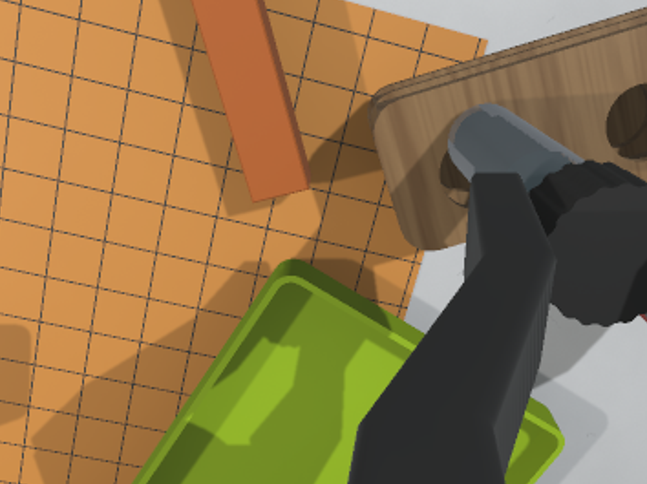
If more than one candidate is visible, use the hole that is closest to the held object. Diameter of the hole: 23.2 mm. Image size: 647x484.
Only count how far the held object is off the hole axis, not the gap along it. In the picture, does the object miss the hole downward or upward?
It misses upward in the picture.
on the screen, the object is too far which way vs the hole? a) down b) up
b
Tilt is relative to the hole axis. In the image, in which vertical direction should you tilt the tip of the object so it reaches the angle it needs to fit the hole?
Down
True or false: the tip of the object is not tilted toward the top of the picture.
False
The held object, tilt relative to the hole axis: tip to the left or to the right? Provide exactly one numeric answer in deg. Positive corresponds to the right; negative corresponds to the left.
-4
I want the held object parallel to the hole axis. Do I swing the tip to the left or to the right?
Right
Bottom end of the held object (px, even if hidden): (483, 140)
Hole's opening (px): (478, 172)
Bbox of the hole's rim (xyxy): [439, 133, 516, 209]
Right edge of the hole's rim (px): (516, 171)
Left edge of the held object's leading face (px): (450, 140)
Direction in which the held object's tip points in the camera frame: [-0.11, -0.36, 0.93]
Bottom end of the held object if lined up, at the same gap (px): (479, 173)
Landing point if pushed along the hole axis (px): (482, 139)
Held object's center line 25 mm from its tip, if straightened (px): (504, 157)
